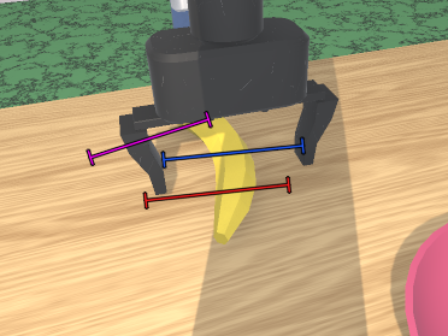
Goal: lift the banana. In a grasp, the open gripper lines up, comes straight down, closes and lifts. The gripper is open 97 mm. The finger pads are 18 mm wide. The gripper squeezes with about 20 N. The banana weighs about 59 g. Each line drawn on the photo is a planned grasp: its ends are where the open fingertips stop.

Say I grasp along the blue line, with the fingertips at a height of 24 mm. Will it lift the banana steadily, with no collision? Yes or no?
No
